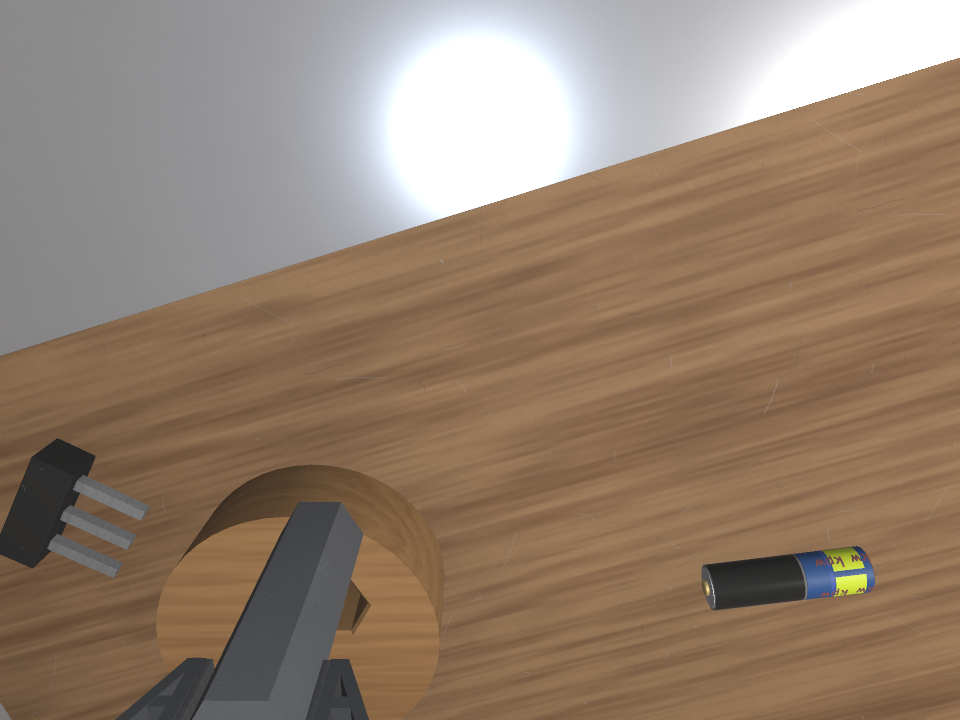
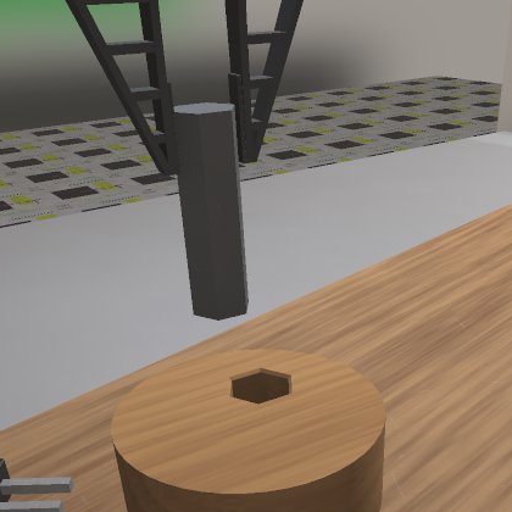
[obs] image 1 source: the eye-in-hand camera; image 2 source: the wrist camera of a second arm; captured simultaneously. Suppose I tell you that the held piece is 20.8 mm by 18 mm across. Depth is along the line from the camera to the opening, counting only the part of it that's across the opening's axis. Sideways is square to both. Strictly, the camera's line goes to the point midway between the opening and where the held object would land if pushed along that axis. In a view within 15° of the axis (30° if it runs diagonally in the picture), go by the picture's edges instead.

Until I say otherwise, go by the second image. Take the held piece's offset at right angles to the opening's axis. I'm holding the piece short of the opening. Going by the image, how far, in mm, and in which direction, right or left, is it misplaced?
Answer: 10 mm, left
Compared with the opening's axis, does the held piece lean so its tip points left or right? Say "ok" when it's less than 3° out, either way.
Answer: ok
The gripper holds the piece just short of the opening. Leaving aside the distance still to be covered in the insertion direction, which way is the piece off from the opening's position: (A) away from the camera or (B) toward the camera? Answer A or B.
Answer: A
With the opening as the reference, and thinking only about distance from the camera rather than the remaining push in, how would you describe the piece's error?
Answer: Further from the camera than the target
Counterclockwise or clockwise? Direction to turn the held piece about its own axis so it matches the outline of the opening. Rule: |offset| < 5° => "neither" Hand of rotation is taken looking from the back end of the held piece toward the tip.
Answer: neither
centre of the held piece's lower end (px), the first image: (322, 533)
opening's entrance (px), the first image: (329, 606)
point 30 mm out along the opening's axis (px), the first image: (304, 686)
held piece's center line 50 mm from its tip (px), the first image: (264, 683)
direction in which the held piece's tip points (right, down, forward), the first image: [-0.01, -0.31, 0.95]
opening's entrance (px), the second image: (259, 385)
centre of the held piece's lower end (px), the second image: (221, 308)
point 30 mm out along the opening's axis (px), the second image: (253, 296)
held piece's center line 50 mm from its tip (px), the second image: (207, 155)
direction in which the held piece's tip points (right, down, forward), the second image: [0.02, 0.83, 0.55]
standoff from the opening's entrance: 14 mm
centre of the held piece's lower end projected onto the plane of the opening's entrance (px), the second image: (225, 345)
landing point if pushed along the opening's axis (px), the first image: (333, 505)
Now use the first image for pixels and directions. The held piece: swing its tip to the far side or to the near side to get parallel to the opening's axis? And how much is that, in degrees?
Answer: 0°
